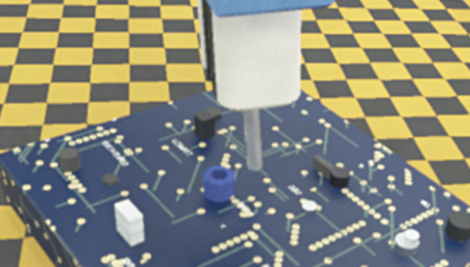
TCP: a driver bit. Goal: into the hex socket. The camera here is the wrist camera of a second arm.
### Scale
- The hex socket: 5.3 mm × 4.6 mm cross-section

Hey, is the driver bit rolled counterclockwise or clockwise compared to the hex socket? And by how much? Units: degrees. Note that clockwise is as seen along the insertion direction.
Unclear from this view: probably between 34° clockwise and 2° clockwise. A closer look or another angle would help.

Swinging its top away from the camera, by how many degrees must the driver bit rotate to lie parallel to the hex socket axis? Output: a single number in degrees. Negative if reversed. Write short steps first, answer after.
If it were straight, the driver bit would be seen about 54° from end-on
It's seen about 50° from end-on
Its top leans 54 - 50 = 4° toward the camera, so its tip points away from the camera
=> +4

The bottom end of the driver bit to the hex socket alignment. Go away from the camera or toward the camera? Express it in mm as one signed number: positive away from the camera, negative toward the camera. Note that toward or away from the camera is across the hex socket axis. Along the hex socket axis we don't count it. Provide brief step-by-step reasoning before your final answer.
Tip at (255,166), hex socket at (219,174)
Gap along the axis ≈ 0.9 mm
Pushed straight in, it lands at (254,169)
Its miss has a component of 7.0 px away from the camera
Scale that way ≈ 2.06 px/mm
Offset = 7.0 / 2.06 = 3.4 mm
=> -3.4

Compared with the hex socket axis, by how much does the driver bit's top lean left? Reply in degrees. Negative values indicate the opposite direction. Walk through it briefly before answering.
Tip at (255,166)
10 mm back along its center line: (252,139)
If it were straight, that would be at (256,137)
The difference has a component of 3.9 px left
At about 3.57 px/mm, that's 3.9 / 3.57 = 1.1 mm
Its top leans asin(1.1 / 10) = 6° that way, so its tip points right
=> +6

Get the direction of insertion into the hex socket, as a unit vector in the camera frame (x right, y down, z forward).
[-0.09, 0.77, 0.63]

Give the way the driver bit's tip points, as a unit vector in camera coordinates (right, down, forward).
[0.01, 0.72, 0.69]

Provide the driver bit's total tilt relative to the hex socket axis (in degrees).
8
